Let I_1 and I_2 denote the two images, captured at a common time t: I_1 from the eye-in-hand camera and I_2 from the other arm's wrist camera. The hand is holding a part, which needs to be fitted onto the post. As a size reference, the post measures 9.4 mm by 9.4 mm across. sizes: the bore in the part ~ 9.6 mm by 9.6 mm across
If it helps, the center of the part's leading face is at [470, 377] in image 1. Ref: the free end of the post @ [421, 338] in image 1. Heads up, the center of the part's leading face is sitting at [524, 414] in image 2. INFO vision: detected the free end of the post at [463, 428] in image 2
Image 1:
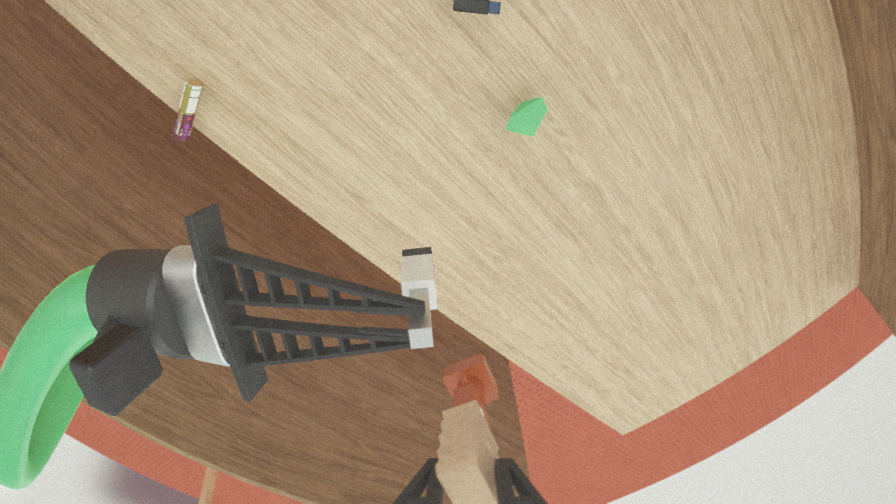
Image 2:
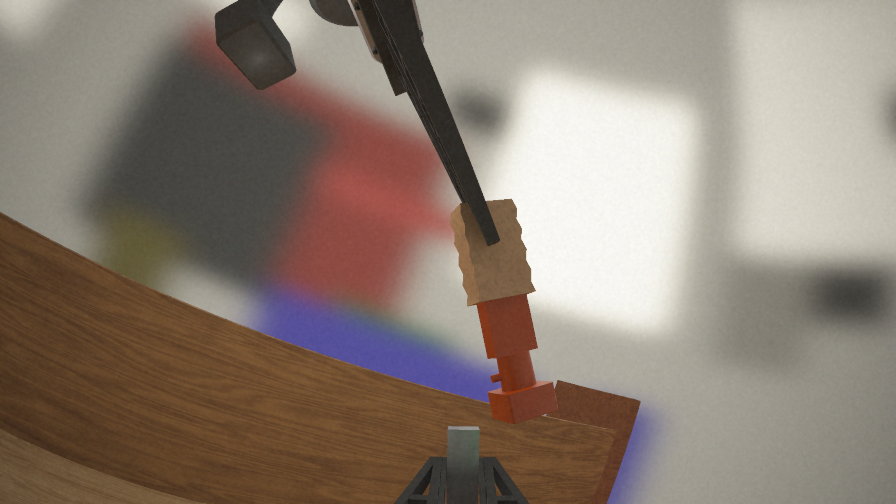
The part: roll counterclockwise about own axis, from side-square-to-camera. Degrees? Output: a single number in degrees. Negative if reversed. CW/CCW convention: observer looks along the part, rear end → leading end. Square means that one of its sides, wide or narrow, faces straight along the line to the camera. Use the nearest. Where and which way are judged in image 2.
+25
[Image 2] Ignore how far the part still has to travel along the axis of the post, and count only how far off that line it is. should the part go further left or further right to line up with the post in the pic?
further left
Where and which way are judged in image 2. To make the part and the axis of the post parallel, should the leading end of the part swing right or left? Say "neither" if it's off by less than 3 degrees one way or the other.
left
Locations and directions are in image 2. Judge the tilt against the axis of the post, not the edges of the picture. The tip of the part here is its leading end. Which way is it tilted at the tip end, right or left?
right
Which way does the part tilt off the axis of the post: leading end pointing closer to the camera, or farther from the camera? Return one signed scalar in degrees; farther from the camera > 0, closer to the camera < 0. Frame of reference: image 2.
+7
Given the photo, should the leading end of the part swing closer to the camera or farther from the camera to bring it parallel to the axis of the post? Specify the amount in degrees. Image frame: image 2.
closer, 7 degrees
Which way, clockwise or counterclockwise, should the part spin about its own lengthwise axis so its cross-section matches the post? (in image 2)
clockwise
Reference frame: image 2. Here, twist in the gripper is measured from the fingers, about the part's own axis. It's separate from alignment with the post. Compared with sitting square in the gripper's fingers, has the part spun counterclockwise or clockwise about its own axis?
counterclockwise
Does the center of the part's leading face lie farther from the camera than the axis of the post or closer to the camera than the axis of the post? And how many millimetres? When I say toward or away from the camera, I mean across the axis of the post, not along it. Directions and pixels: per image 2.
farther, 20.9 mm
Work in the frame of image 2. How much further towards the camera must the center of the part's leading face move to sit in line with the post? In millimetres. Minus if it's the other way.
+20.9
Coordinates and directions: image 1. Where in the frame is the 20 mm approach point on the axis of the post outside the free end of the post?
[422, 366]
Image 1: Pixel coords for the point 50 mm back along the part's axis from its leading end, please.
[470, 443]
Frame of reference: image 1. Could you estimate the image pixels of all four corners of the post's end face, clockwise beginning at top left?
[408, 329], [431, 327], [433, 346], [411, 348]
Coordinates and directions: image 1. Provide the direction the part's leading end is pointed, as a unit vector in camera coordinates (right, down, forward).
[0.05, -0.17, 0.98]
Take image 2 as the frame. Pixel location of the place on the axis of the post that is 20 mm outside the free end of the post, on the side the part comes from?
[464, 364]
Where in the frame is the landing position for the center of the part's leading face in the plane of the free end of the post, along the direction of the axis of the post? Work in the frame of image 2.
[524, 421]
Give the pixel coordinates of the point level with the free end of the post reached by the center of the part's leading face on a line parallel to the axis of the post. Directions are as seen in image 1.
[470, 374]
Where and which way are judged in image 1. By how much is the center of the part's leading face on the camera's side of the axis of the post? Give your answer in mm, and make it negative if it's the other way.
-21.9
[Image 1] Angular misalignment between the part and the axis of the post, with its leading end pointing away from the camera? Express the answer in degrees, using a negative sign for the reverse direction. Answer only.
+12
